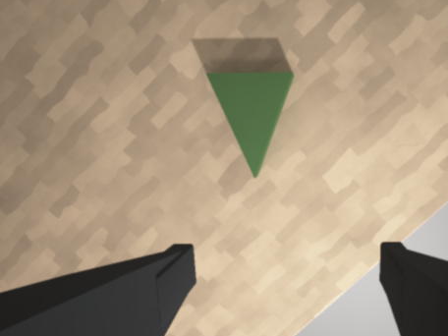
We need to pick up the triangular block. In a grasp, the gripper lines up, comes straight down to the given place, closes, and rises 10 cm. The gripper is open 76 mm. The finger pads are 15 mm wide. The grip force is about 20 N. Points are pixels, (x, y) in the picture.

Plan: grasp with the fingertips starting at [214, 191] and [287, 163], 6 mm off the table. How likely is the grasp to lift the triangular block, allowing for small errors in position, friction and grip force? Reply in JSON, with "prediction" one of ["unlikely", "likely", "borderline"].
{"prediction": "borderline"}
